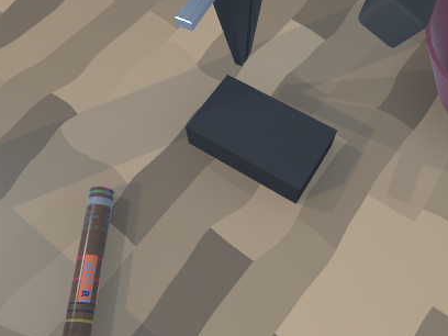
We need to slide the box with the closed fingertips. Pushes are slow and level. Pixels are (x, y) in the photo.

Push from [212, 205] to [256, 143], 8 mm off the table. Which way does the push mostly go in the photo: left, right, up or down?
up

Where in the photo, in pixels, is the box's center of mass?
[260, 136]

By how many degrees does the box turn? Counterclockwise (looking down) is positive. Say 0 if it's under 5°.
0
